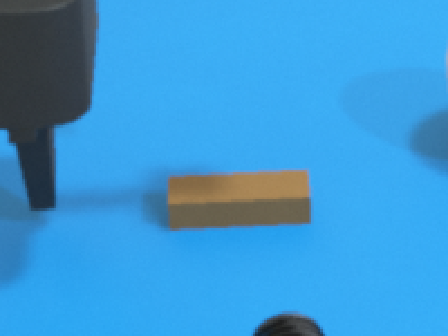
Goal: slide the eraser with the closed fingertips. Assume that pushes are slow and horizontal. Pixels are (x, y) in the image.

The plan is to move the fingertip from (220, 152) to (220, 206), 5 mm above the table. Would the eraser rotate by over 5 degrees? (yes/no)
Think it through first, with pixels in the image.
In the image, it goes mostly down.
The center of mass is at (239, 199).
The push's line passes left of the center of mass.
Pushing down, left of the center of mass, turns it counterclockwise.
Answer: yes
